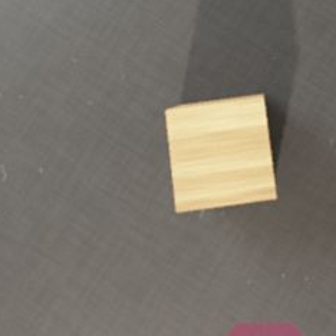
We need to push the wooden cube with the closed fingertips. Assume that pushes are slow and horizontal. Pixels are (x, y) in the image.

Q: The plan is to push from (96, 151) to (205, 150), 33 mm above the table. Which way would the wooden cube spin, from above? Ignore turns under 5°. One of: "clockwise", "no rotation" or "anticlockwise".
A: no rotation
